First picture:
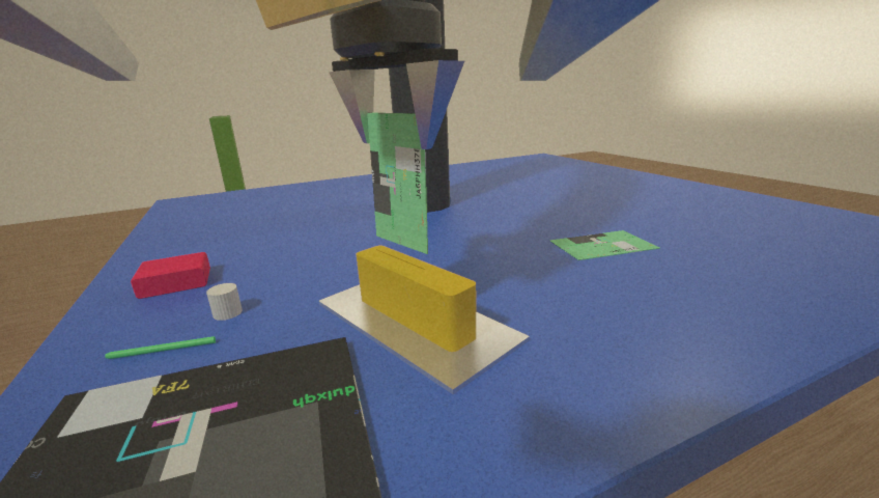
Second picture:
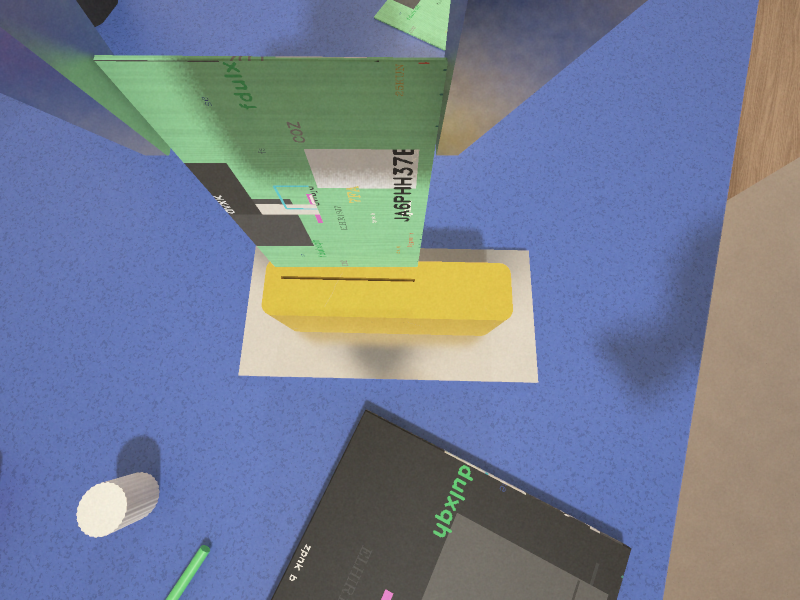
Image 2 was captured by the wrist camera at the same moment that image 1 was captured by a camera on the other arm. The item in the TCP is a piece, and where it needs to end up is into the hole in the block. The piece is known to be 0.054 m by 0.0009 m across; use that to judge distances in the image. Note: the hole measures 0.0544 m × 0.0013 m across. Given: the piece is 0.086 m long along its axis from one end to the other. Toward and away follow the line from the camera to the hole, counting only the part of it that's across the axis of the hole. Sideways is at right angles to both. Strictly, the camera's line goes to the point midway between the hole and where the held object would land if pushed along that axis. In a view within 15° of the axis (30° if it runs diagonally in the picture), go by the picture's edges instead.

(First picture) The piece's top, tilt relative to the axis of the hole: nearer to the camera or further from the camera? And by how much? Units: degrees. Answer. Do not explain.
0 degrees

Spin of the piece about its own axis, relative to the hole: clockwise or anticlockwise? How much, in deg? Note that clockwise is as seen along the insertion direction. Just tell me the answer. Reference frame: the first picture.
Anticlockwise, 1 degree

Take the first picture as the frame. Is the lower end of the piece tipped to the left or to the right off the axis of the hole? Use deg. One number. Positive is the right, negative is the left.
-1

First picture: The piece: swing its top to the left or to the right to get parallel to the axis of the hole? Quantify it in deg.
Left, 1 degree
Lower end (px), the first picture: (400, 244)
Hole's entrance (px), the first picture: (399, 258)
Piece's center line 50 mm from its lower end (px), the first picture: (396, 171)
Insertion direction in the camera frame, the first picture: [0.04, 0.93, 0.36]
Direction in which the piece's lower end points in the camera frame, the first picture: [0.02, 0.94, 0.35]
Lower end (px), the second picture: (346, 266)
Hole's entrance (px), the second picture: (347, 278)
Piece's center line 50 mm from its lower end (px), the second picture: (319, 191)
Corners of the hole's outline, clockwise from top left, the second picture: (283, 275), (412, 278), (412, 281), (283, 278)
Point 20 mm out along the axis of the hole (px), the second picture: (339, 261)
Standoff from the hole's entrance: 10.4 mm
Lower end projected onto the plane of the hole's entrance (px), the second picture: (350, 274)
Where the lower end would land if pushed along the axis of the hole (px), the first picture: (401, 258)
